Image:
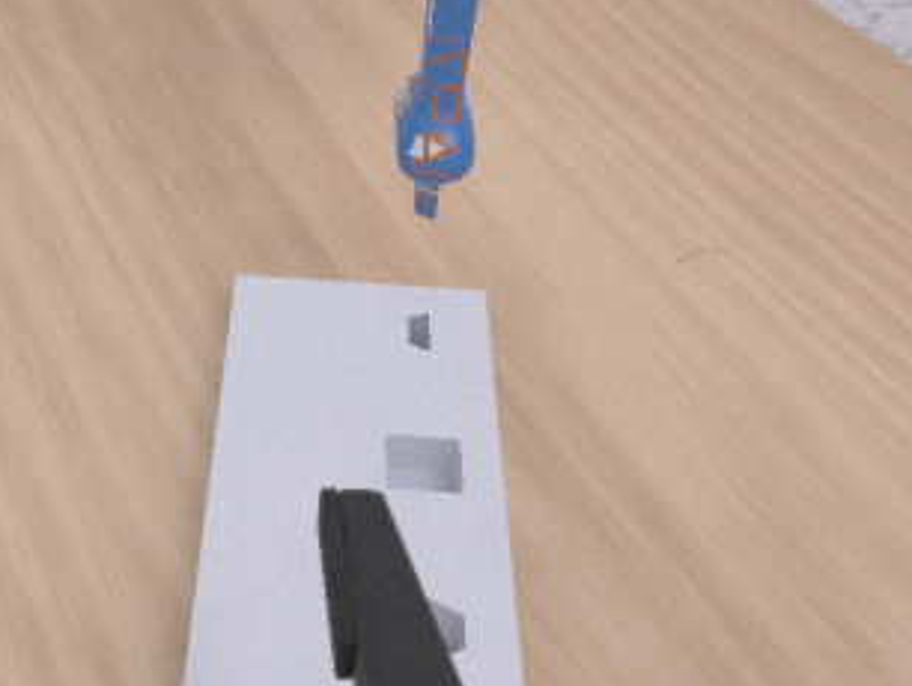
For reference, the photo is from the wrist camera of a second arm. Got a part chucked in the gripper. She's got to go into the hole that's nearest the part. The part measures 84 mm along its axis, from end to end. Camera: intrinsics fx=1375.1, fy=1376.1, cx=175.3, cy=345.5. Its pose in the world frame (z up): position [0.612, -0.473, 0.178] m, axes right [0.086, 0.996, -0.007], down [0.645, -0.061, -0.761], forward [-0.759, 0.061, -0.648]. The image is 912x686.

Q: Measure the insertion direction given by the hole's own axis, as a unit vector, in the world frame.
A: [0.00, 0.00, -1.00]
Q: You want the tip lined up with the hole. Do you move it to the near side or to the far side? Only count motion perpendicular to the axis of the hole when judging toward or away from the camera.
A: Near side
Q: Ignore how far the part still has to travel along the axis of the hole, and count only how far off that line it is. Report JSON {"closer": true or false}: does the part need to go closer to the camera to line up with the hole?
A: {"closer": true}
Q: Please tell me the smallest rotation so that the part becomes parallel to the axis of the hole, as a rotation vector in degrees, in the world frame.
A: [0, -2, 0]
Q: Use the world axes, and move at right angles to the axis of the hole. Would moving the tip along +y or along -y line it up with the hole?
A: +y
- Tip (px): [423, 202]
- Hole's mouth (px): [418, 331]
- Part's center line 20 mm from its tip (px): [440, 81]
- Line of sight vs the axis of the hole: 51 degrees
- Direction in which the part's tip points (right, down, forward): [0.01, 0.74, 0.67]
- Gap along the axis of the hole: 2.16 cm
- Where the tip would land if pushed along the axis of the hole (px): [408, 318]
